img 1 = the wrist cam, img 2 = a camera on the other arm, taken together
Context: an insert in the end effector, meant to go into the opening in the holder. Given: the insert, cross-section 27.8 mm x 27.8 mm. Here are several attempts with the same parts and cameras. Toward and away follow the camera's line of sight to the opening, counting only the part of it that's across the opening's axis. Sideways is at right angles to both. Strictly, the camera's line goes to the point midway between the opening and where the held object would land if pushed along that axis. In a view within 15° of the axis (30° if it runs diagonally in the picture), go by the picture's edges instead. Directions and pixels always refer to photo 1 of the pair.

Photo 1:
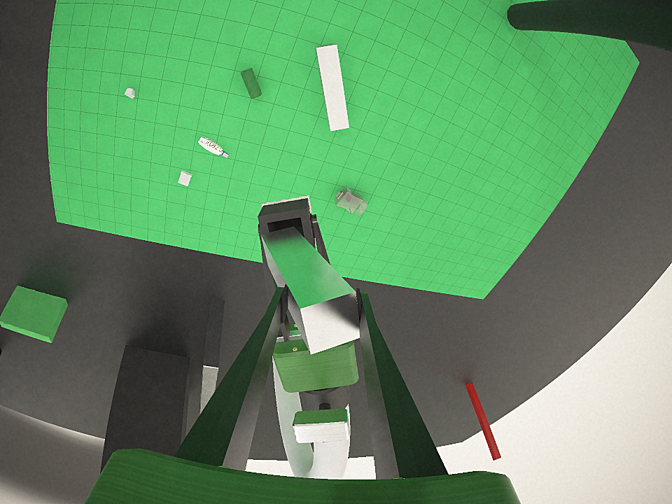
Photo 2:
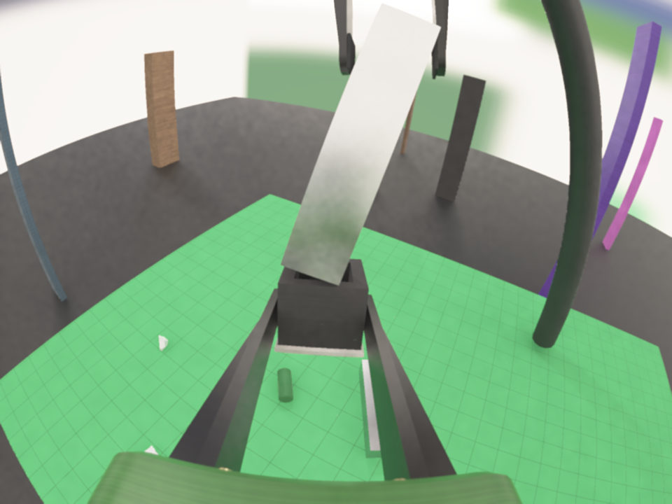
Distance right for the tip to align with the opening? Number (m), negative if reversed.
0.0035
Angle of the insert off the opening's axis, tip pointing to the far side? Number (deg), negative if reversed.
7
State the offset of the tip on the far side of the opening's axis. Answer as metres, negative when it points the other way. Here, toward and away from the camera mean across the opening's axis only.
0.0083
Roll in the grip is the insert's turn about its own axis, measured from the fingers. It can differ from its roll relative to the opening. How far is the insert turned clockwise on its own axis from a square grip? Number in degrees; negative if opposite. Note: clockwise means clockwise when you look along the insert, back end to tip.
-13
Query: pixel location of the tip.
(280, 246)
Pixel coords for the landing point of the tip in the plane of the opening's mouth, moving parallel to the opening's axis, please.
(281, 244)
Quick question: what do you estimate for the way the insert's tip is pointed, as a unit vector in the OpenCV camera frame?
[-0.35, -0.32, 0.88]

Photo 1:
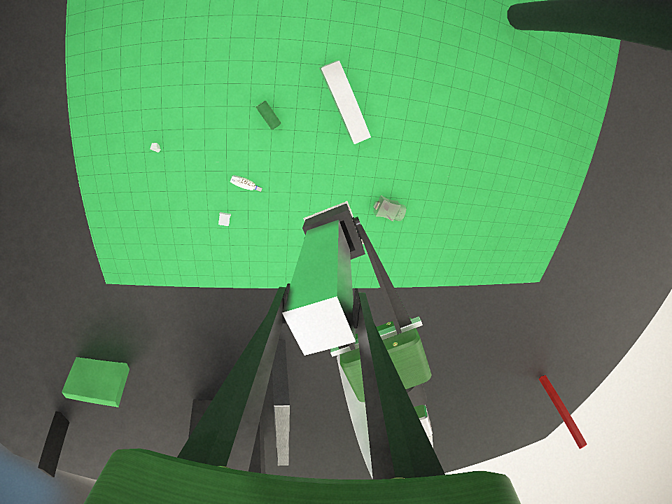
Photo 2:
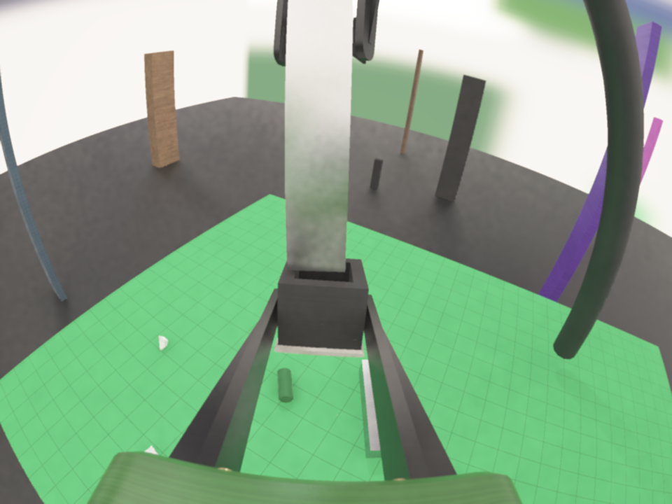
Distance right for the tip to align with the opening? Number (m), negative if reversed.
0.0047
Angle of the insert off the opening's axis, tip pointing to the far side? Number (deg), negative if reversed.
-4
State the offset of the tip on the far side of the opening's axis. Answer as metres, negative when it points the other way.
-0.0020
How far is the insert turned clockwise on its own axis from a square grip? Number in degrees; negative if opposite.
-24
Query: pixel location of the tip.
(328, 240)
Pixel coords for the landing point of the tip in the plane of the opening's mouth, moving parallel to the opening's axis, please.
(328, 238)
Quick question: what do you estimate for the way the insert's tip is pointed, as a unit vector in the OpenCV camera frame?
[0.02, -0.37, 0.93]

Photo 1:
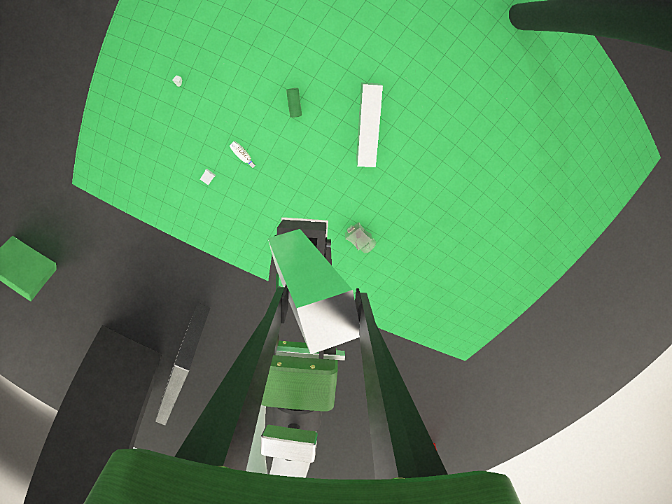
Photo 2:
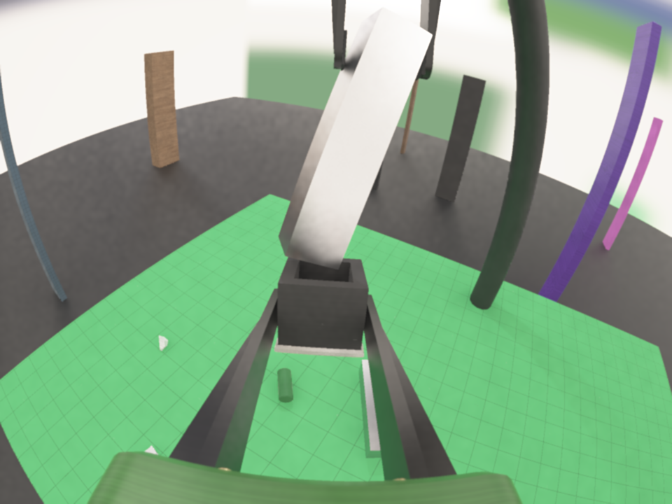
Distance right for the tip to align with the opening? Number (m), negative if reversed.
0.0107
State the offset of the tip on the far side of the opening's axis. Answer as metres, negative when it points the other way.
-0.0017
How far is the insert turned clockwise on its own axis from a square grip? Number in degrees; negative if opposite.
-16
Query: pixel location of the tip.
(287, 249)
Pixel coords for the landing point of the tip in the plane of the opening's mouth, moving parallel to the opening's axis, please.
(289, 246)
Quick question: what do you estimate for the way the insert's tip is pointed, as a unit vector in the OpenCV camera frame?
[-0.30, -0.30, 0.91]
